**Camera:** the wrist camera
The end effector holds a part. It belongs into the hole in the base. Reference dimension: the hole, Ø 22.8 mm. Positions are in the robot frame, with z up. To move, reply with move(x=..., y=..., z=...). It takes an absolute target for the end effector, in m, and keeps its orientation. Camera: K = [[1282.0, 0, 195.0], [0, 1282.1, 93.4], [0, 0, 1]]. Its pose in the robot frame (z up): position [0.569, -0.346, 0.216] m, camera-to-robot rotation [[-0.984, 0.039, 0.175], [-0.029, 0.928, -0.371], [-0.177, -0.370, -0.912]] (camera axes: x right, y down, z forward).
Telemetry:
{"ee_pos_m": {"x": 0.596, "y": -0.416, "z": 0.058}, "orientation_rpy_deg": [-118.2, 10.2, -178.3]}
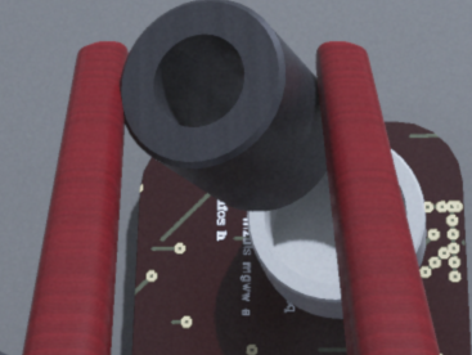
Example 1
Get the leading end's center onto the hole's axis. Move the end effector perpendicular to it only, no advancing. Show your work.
Now at {"x": 0.596, "y": -0.416, "z": 0.058}
Move by {"x": -0.008, "y": 0.004, "z": 0.000}
x: 0.596 - 0.008 = 0.588
y: -0.416 + 0.004 = -0.412
z: 0.058 + 0.000 = 0.058
So: move(x=0.588, y=-0.412, z=0.058)
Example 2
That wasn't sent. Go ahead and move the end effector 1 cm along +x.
move(x=0.606, y=-0.416, z=0.058)
